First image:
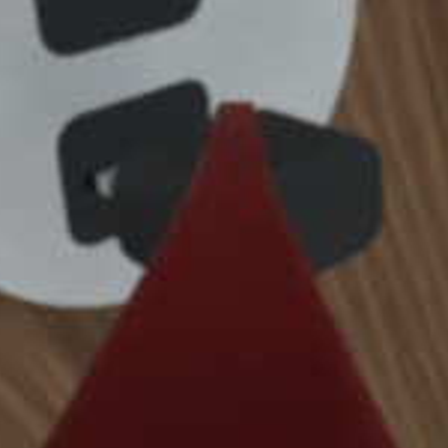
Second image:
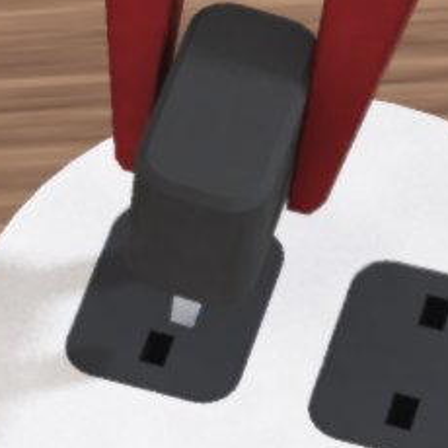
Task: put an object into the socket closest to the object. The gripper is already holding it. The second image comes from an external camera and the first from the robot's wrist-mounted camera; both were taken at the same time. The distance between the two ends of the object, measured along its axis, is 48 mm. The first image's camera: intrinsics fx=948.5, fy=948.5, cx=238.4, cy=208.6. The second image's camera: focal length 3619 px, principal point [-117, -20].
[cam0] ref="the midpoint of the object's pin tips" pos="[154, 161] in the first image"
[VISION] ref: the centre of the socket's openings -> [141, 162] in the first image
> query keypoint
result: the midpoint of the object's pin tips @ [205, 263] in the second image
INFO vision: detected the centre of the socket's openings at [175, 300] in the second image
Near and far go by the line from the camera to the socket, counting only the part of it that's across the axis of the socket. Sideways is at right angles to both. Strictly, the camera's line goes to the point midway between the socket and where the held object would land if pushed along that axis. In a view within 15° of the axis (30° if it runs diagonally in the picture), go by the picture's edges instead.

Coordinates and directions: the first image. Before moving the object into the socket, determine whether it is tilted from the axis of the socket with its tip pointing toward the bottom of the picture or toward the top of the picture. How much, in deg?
4 deg down
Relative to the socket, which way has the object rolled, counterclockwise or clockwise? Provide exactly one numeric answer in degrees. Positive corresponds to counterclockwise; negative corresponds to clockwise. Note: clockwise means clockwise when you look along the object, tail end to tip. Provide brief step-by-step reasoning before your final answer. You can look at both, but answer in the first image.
Across its tip, its midline runs from [152, 152] to [155, 169]
Matched to the socket, that would run from [152, 152] to [155, 169]
So it's rolled about 0°
Answer: 0
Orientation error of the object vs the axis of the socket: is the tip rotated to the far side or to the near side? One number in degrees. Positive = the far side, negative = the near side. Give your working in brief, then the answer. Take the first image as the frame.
Tip at [154, 161]
30 mm back along its center line: [240, 199]
If it were straight, that would be at [241, 213]
The difference has a component of 8.0 px to the near side
At about 3.64 px/mm, that's 8.0 / 3.64 = 2.2 mm
Its tail end leans asin(2.2 / 30) = 4° that way, so its tip points to the far side
Answer: 4
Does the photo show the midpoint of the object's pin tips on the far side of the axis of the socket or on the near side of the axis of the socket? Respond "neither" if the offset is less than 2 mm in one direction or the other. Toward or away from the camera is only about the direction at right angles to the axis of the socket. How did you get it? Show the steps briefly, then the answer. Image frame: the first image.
The first image: tip at [154, 161], socket at [141, 162]
The second image: tip at [205, 263], socket at [175, 300]
Let g be the gap along the axis, d the offset away from the first image's camera, and s the offset downward in the first image
s ≈ -1.8 mm
In the first image it looks 2.2 mm out along the axis: 0.64 g + 0.77 d = 2.2
In the second image it looks 6.4 mm out along the axis: 0.58 g - 0.38 d + 0.72 s = 6.4
Solving: g = 9.8 mm, d = -5.3 mm
Answer: near side
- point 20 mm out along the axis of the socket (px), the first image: [193, 194]
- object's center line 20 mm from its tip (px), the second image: [215, 197]
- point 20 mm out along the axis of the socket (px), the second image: [173, 233]
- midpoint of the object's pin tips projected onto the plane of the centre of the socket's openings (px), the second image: [205, 295]
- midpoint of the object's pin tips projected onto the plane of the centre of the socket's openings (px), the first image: [129, 146]
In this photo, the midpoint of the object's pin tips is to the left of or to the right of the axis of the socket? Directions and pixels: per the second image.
right
